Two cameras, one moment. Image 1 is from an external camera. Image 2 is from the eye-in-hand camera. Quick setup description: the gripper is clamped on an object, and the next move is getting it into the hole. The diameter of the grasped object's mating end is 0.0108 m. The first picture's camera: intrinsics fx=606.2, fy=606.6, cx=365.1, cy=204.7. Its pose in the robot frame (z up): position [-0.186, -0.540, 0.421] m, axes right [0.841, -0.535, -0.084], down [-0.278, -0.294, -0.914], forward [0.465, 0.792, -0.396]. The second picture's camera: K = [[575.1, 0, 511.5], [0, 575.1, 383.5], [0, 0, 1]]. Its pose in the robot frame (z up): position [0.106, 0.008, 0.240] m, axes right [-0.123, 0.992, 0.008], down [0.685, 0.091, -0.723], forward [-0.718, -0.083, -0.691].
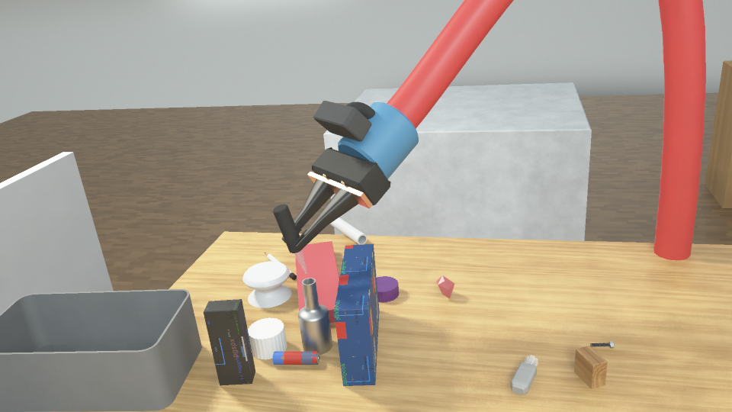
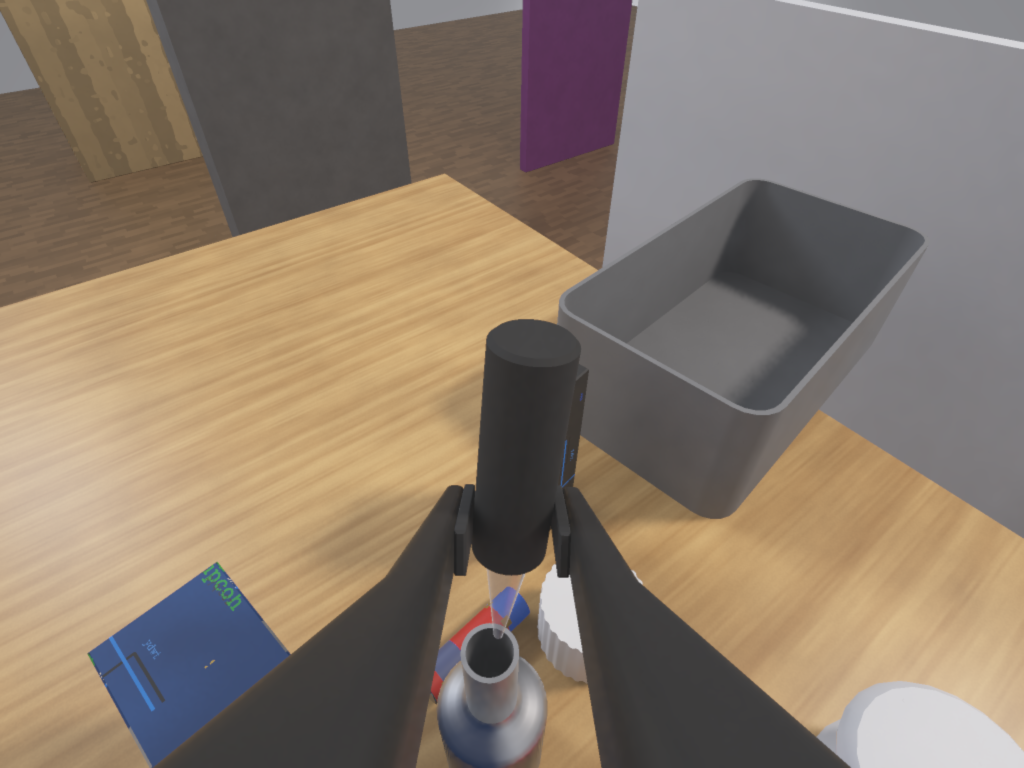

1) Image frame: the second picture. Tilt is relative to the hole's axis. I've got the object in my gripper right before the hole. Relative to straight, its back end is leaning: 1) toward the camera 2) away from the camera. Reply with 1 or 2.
2
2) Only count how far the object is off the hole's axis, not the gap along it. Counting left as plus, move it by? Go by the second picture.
2.2 mm
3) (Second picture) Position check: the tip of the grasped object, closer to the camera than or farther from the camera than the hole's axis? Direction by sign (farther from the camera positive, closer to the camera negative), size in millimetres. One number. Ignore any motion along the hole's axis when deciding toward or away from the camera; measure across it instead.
0.1
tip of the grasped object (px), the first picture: (306, 272)
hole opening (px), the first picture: (308, 281)
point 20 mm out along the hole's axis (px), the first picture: (306, 265)
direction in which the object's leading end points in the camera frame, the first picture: [0.28, 0.85, 0.44]
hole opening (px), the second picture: (489, 652)
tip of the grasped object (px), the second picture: (498, 634)
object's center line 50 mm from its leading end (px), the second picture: (516, 484)
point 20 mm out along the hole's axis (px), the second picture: (488, 618)
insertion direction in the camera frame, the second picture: [-0.01, 0.72, 0.69]
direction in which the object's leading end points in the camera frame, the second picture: [-0.09, 0.84, 0.53]
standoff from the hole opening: 10.1 mm
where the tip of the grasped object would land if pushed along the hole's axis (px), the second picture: (498, 651)
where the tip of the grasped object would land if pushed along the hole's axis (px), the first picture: (307, 280)
